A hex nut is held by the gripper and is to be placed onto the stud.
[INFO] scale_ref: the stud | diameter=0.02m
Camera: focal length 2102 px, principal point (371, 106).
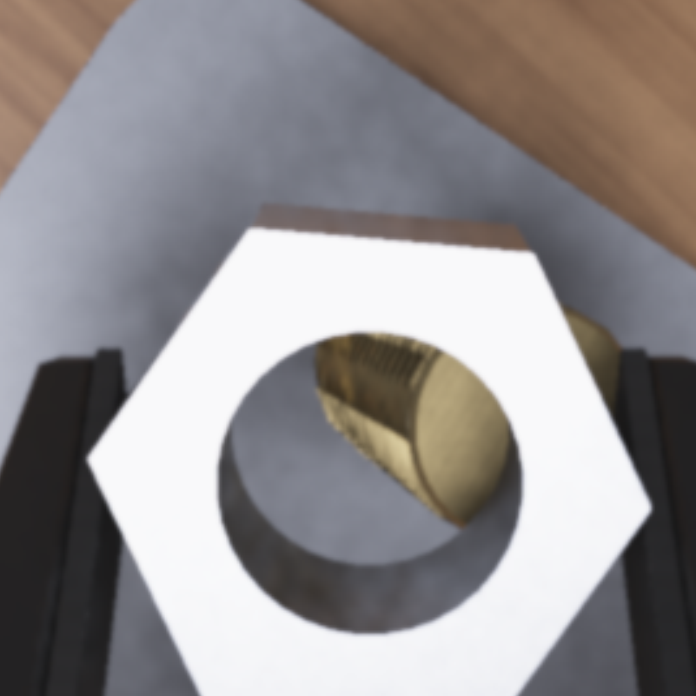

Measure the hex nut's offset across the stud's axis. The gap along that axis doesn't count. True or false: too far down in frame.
False
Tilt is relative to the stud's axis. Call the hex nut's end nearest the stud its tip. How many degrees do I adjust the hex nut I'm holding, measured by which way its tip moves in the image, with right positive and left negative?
-9.8°
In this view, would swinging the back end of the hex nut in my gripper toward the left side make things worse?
Yes
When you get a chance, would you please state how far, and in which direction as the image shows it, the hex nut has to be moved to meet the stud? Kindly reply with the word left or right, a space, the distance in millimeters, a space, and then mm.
right 13.6 mm
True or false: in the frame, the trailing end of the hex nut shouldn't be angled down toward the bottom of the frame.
True
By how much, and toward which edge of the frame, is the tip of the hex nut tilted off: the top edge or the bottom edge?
4.9° toward the top edge
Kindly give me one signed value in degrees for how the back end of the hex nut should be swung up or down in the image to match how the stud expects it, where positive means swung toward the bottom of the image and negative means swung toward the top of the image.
-4.9°
